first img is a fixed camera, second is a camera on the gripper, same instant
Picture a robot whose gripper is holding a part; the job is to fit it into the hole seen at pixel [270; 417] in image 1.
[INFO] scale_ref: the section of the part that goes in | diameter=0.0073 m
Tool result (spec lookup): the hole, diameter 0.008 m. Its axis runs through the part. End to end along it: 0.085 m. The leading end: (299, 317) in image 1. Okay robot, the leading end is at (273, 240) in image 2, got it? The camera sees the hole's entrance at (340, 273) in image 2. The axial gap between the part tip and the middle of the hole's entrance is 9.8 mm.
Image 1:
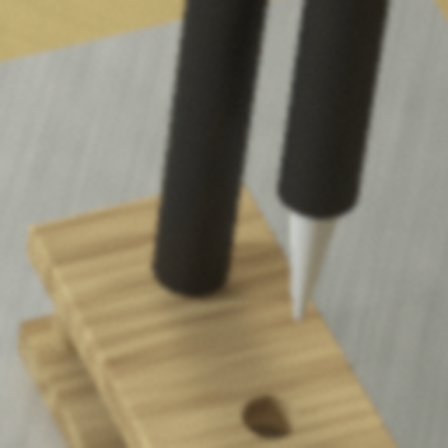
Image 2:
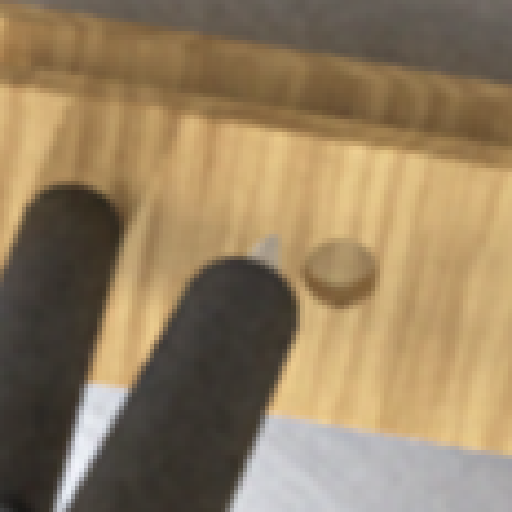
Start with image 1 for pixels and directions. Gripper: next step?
Swing the part's rear end 8 deg nearer to the camera, pivoting on its leading end. Shift the part 1.7 mm to the left and 10.2 mm nearer to the camera. Then slide it straight in.
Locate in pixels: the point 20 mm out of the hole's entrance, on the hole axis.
(286, 317)
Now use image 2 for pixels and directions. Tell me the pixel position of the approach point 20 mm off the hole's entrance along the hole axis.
(339, 357)
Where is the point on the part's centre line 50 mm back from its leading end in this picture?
(181, 441)
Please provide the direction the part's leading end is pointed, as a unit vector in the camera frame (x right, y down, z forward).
[0.22, -0.41, 0.88]
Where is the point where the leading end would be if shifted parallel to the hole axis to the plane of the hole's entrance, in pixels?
(277, 203)
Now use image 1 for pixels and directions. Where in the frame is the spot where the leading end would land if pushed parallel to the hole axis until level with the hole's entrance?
(291, 365)
